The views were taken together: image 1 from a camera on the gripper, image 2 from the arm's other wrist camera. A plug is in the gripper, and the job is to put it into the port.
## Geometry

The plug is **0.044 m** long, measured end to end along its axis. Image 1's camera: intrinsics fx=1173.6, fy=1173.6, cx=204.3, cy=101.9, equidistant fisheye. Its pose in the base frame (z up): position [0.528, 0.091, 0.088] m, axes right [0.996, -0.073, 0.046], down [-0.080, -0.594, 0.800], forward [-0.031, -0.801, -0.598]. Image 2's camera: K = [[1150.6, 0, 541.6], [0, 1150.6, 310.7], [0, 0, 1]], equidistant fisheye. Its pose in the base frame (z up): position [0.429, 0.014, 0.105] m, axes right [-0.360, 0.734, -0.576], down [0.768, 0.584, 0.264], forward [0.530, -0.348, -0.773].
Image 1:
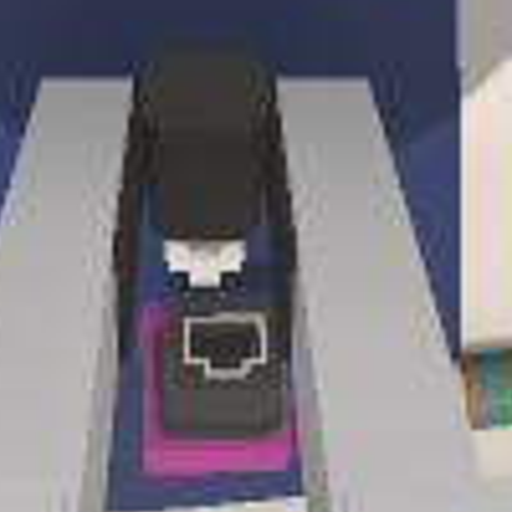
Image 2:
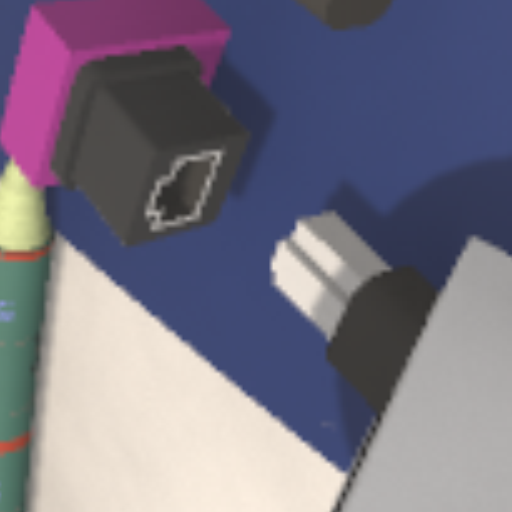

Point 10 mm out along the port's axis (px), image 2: (223, 233)
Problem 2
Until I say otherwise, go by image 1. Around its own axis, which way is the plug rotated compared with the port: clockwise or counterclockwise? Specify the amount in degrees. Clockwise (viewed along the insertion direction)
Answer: Clockwise, 3°
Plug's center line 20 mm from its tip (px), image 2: (391, 335)
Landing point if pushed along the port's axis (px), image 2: (225, 160)
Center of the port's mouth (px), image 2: (186, 189)
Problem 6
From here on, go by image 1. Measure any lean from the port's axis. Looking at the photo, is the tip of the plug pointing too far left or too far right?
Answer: It's pointing too far right.
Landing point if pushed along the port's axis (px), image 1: (197, 309)
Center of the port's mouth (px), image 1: (224, 339)
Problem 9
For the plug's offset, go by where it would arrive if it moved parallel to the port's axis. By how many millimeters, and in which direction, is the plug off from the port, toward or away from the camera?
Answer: 4.9 mm away from the camera
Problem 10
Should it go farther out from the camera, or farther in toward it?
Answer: Farther in toward the camera, 4.9 mm.
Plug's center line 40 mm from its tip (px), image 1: (204, 108)
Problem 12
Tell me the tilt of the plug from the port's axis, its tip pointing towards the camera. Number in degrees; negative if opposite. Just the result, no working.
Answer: -1
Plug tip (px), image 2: (301, 245)
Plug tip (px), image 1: (204, 254)
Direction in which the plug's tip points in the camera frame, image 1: [0.00, 0.59, 0.81]
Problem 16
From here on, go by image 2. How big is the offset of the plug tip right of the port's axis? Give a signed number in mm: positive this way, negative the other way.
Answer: 7.4
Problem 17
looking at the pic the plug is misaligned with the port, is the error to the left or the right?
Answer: to the right
